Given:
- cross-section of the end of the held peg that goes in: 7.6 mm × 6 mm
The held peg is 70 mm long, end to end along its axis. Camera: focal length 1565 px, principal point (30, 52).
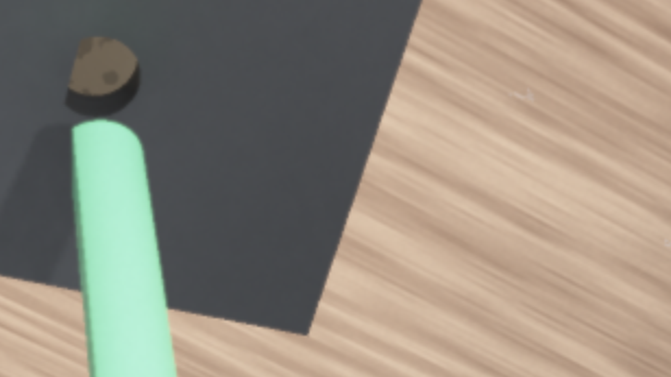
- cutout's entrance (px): (97, 77)
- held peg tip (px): (98, 157)
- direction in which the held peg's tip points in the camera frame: [-0.03, -0.54, 0.84]
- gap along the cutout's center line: 8.6 mm
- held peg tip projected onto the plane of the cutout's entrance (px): (94, 115)
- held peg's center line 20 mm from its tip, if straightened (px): (109, 276)
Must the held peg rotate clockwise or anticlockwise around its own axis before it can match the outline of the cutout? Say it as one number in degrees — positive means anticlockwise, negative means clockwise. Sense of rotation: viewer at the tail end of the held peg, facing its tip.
-13.1
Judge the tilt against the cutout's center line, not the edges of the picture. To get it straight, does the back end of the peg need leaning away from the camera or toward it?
Toward the camera
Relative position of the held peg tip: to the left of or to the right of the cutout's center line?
left
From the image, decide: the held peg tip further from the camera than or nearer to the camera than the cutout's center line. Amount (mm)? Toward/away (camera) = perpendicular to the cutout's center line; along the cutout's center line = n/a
further, 3.7 mm
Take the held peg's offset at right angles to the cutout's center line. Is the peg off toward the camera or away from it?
away
